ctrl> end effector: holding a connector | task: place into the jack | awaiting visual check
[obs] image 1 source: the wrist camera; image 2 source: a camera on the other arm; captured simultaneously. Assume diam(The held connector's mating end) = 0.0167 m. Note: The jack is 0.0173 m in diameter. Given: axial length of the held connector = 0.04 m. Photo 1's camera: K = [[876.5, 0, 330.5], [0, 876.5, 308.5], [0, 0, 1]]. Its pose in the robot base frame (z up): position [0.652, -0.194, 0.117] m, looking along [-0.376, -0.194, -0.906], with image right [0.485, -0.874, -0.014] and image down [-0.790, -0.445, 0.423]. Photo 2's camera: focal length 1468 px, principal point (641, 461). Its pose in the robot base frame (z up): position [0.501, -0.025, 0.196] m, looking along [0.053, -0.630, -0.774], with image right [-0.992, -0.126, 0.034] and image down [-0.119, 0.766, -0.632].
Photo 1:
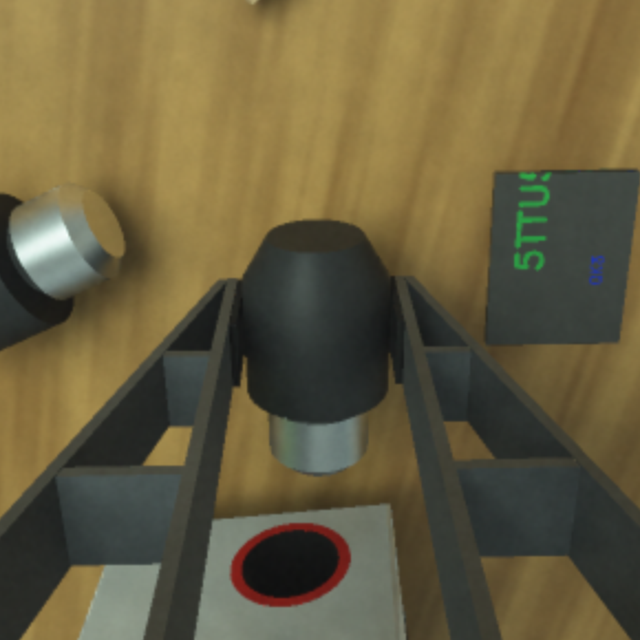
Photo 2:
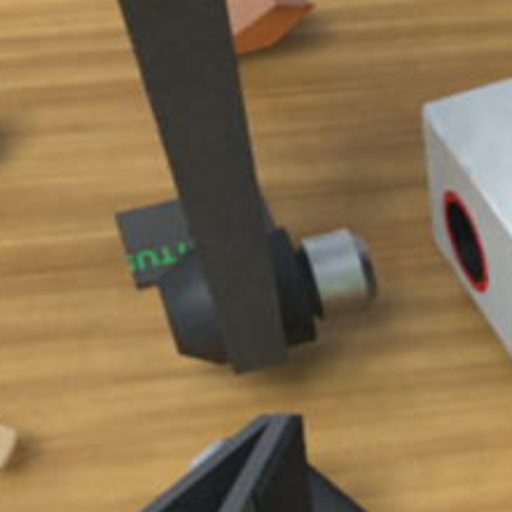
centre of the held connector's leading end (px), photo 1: (319, 456)
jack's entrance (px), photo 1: (290, 562)
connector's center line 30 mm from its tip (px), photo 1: (316, 295)
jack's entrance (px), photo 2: (465, 241)
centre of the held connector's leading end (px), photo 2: (369, 266)
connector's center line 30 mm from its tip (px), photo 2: (218, 304)
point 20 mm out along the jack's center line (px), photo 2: (370, 273)
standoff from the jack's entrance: 18.0 mm
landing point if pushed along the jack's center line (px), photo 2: (451, 239)
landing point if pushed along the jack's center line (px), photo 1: (331, 539)

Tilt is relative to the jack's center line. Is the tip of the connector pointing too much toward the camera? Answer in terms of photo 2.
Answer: Yes

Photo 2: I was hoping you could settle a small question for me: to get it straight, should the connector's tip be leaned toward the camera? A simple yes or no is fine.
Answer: No

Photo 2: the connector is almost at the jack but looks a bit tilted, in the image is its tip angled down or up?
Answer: its tip is angled down.

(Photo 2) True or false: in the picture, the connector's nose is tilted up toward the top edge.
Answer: False

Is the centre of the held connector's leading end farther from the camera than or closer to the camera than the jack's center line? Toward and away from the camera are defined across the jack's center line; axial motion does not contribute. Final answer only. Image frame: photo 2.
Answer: farther

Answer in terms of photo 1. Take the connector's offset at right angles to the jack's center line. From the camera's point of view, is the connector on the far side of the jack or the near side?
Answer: The far side

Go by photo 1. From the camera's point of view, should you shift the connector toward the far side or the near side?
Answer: The near side
